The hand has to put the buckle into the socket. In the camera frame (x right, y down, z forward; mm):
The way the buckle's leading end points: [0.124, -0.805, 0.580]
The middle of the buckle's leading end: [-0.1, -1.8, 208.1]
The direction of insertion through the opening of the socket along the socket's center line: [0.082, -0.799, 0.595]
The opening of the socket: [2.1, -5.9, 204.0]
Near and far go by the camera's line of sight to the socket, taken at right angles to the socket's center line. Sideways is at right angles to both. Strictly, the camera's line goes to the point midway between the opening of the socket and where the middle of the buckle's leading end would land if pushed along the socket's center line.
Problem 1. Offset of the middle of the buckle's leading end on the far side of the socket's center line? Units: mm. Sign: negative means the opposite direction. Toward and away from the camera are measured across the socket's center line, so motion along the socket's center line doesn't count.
5.8
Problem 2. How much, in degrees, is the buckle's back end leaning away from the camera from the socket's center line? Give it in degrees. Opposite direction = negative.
1
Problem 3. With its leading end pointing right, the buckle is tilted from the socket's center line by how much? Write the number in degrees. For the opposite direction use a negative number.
2
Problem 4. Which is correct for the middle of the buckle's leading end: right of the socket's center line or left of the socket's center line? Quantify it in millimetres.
left, 1.8 mm
